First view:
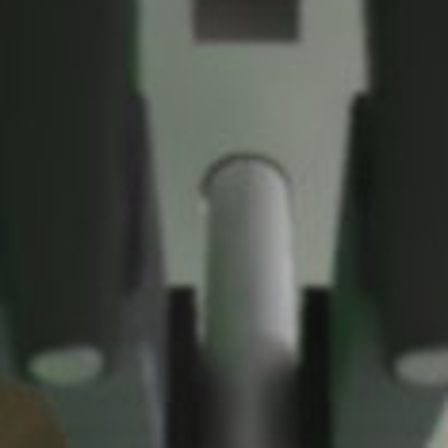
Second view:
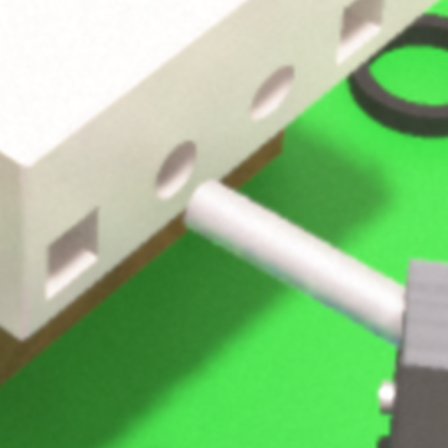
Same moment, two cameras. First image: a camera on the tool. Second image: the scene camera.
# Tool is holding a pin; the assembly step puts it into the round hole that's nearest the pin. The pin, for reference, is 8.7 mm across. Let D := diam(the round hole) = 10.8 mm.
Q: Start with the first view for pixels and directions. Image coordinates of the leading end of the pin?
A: (247, 192)

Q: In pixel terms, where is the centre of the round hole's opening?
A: (245, 193)

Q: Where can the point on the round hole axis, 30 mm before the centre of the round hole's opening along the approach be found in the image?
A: (245, 301)

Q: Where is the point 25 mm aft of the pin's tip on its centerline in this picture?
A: (247, 294)

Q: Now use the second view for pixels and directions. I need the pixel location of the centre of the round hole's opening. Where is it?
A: (176, 169)

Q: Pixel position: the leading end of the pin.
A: (201, 203)

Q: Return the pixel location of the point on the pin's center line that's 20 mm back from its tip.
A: (302, 261)

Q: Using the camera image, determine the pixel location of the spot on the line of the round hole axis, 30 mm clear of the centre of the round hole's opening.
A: (321, 259)

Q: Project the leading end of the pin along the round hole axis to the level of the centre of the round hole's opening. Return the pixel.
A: (162, 179)

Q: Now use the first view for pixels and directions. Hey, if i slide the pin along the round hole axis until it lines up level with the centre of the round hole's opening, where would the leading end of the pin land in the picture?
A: (247, 166)

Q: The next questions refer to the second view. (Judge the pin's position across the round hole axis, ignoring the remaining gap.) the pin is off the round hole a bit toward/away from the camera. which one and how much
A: toward, 2 mm

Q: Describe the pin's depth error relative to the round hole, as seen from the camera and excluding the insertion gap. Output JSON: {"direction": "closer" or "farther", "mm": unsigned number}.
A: {"direction": "closer", "mm": 2}

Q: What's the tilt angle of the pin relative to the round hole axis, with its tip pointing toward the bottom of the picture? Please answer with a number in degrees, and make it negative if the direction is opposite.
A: 2

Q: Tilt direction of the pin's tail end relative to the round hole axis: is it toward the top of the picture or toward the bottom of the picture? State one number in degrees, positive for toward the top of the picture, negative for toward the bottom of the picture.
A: 2

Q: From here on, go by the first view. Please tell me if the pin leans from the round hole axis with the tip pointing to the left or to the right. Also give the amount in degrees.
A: 0°
